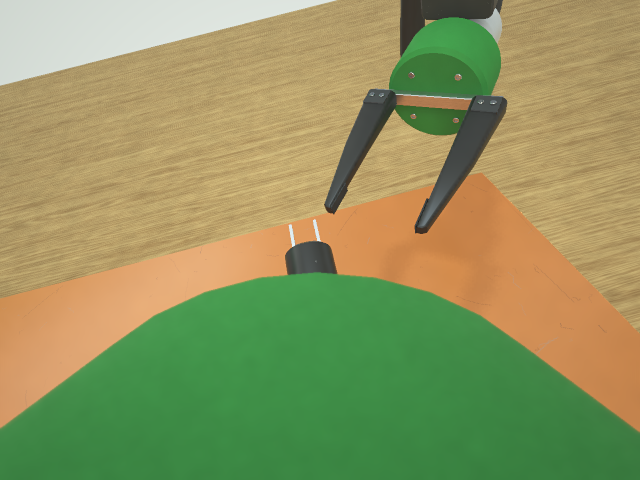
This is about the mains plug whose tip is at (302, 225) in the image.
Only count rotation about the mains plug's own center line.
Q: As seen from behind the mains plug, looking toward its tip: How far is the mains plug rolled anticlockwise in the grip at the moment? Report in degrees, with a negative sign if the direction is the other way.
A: +6

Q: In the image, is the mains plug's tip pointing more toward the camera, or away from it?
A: Away
